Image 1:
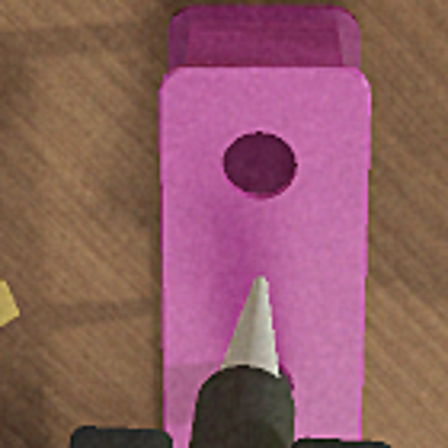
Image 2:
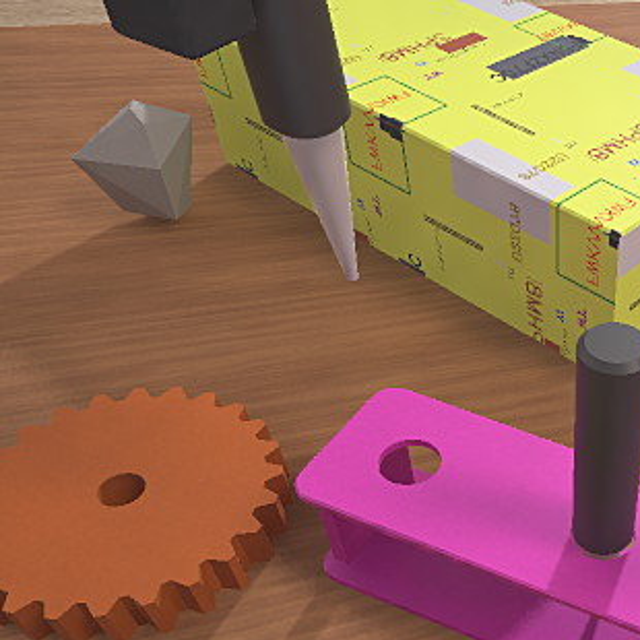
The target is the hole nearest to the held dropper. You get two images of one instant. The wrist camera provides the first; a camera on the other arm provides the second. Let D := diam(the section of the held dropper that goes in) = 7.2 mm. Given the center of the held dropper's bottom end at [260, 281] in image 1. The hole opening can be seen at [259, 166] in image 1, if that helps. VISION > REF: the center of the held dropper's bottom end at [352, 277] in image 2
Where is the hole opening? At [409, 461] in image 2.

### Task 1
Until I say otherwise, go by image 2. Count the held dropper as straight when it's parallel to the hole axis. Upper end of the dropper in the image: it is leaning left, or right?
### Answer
left

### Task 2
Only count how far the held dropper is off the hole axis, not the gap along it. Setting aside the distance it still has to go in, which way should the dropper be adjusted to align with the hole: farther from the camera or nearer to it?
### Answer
Nearer

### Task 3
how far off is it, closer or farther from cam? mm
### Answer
farther, 2 mm

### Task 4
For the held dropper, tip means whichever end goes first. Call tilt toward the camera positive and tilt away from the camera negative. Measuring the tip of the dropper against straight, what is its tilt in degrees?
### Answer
-2.8°

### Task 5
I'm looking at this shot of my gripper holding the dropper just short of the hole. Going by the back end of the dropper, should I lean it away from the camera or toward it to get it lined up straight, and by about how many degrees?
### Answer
Away from the camera, 2.8°

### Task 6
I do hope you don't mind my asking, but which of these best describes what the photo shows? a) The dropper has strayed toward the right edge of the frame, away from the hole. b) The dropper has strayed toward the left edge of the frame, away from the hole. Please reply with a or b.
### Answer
b

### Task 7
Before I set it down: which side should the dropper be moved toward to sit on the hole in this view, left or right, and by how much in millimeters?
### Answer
Right, 3 millimeters

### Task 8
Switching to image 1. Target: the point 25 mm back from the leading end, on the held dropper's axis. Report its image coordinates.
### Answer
[244, 418]

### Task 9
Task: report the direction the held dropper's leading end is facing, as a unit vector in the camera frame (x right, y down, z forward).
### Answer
[0.08, -0.29, 0.95]

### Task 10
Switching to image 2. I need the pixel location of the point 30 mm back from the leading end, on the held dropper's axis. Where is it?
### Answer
[290, 51]

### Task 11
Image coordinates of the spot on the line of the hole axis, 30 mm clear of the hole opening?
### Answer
[381, 317]

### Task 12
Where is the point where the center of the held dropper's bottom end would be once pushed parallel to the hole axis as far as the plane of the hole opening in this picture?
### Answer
[391, 454]

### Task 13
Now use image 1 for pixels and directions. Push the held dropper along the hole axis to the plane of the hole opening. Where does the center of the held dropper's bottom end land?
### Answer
[259, 143]

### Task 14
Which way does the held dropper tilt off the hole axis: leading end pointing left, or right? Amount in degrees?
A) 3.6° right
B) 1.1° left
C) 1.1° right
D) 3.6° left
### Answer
A

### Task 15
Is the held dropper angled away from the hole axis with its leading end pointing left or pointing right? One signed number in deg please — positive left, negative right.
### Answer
-3.6

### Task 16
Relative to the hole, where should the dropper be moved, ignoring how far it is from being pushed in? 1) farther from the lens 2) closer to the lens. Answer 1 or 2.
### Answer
1

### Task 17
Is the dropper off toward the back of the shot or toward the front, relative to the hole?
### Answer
Toward the front
